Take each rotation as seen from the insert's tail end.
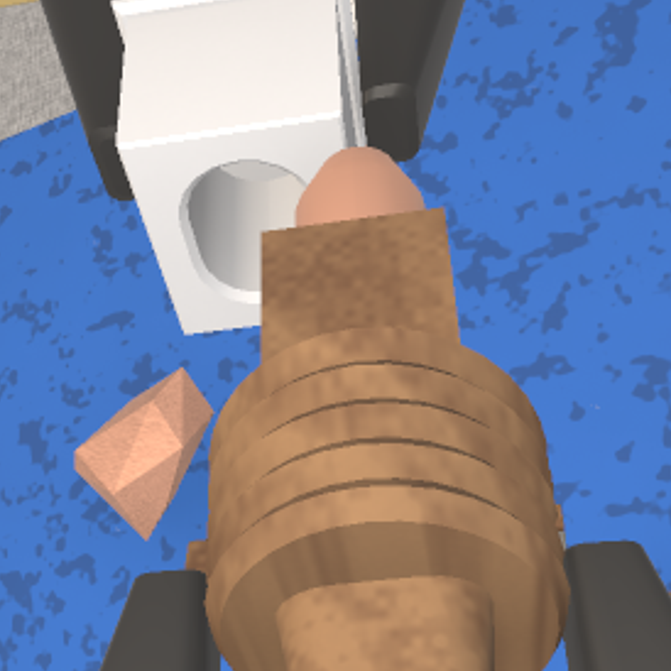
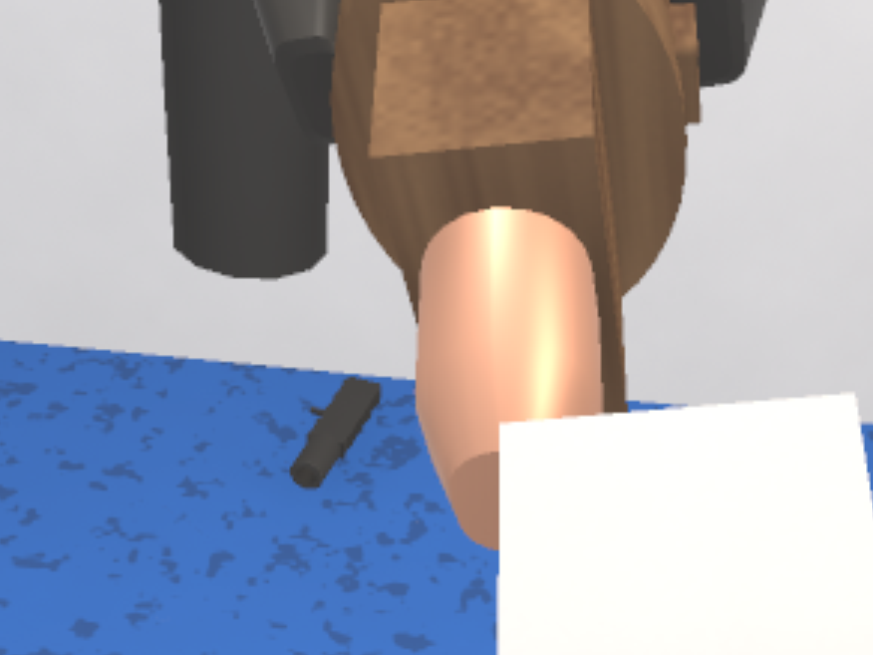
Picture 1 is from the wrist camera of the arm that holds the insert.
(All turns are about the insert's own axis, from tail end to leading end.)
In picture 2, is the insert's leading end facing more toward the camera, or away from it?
Toward
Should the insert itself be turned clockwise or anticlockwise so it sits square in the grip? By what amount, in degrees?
3° clockwise
